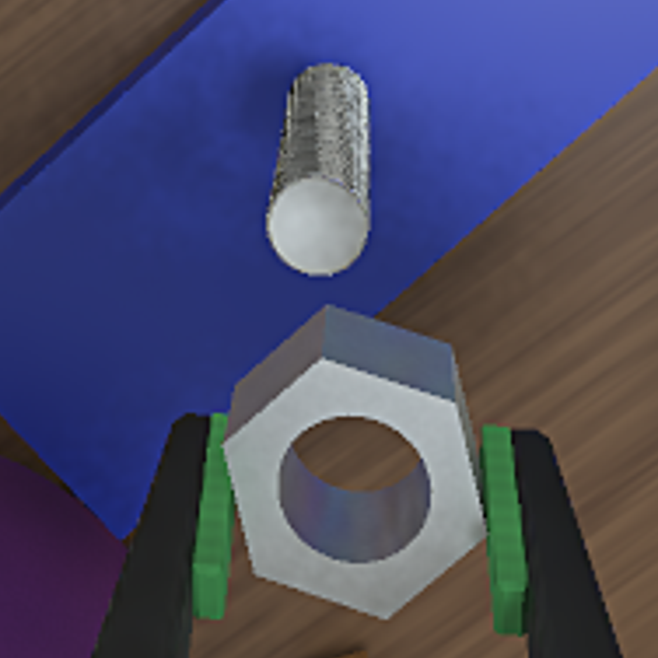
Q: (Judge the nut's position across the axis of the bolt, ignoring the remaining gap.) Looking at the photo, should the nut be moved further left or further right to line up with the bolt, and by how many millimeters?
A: Further left, 5.0 mm
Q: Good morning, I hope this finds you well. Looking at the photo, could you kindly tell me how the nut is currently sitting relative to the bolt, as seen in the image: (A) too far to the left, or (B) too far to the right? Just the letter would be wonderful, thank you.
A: B
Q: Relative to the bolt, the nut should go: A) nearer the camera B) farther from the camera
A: A
